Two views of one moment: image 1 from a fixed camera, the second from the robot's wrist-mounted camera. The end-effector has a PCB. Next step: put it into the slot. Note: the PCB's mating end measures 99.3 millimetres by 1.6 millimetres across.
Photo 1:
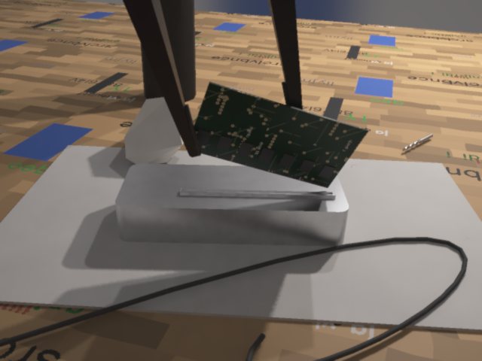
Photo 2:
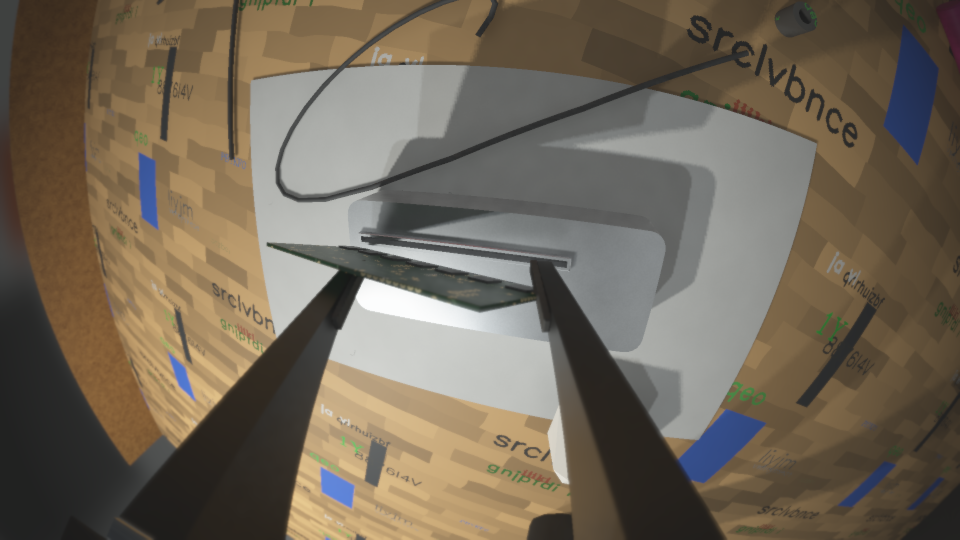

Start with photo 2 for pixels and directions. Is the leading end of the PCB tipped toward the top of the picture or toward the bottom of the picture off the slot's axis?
down
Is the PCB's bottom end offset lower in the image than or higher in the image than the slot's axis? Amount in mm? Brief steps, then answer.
Leading end at (443,268), slot at (455,250)
Gap along the axis ≈ 16.0 mm
Pushed straight in, it lands at (455,255)
Its miss has a component of 4.8 px toward the bottom of the picture
Scale that way ≈ 2.05 px/mm
Offset = 4.8 / 2.05 = 2.3 mm
So: 2.3 mm lower
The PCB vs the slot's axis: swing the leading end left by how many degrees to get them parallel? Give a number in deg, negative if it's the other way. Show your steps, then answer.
Leading end at (443,268)
50 mm back along its center line: (352,267)
If it were straight, that would be at (389,330)
The difference has a component of 38.6 px left
At about 2.79 px/mm, that's 38.6 / 2.79 = 13.8 mm
Its back end leans asin(13.8 / 50) = 16° that way, so its leading end points right
So: 16
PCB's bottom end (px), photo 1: (258,168)
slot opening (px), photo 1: (257,191)
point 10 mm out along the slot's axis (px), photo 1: (258,178)
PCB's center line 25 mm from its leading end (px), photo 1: (272,143)
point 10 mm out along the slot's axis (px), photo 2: (448,258)
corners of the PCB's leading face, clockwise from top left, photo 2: (368,248), (550,290), (549,294), (368,252)
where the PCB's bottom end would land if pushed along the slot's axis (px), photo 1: (257,189)
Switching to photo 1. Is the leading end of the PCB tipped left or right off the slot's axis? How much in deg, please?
18° left
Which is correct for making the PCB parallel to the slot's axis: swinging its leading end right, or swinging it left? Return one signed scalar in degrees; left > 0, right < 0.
-18
